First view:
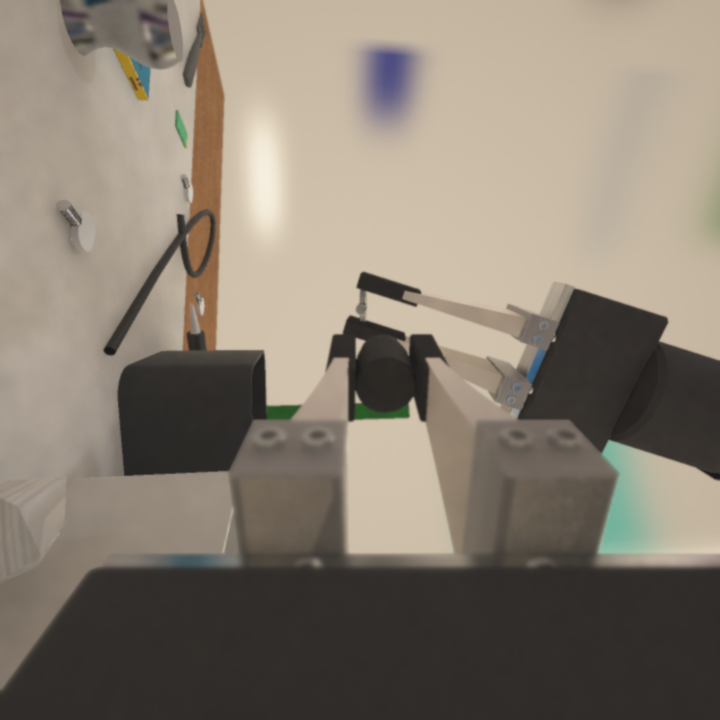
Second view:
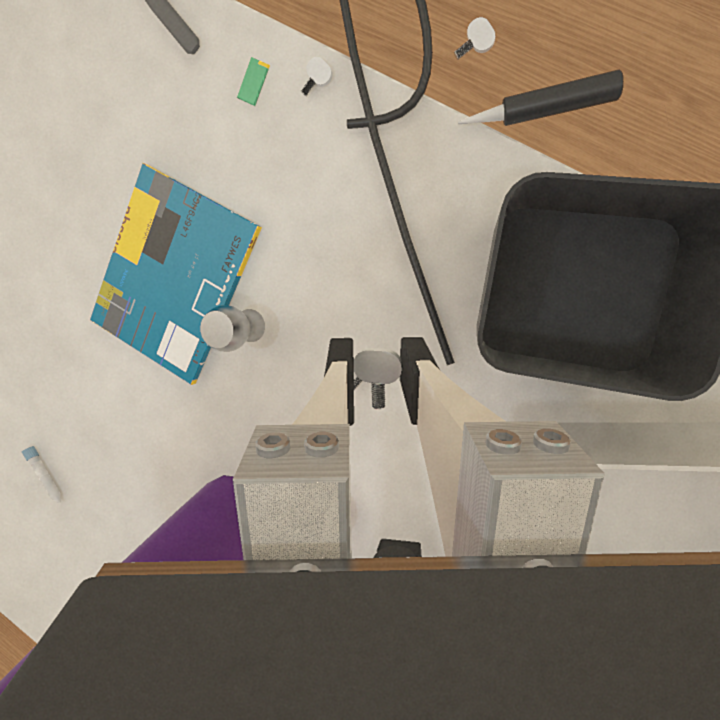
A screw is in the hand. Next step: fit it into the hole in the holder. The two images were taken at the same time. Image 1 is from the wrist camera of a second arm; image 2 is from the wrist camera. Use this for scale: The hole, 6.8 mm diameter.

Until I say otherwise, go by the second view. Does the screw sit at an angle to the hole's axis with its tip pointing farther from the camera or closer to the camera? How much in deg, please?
farther, 6°

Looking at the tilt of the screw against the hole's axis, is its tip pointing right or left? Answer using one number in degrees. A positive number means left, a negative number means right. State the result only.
+4

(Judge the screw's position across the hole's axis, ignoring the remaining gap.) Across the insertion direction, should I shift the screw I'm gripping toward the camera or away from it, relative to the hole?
I should shift it toward the camera.

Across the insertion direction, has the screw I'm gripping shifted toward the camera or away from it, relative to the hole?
It has shifted away from the camera.
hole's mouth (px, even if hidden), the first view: (381,355)
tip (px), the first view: (360,309)
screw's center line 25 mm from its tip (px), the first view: (363,303)
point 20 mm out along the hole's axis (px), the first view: (379,341)
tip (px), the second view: (378,406)
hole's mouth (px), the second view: (394,560)
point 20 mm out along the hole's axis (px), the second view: (390,521)
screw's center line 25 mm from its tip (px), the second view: (377,351)
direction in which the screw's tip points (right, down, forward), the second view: [0.03, 0.93, 0.35]
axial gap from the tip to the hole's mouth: 69.1 mm
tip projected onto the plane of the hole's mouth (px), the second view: (391,545)
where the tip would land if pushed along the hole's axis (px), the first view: (360,349)

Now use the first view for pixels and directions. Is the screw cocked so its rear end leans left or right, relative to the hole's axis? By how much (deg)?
right, 5°

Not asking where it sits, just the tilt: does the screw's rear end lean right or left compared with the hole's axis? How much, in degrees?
right, 5°

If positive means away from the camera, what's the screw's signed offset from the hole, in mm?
-3.7 mm

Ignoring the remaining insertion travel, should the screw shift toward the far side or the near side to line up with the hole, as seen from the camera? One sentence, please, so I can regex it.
It should shift toward the far side.
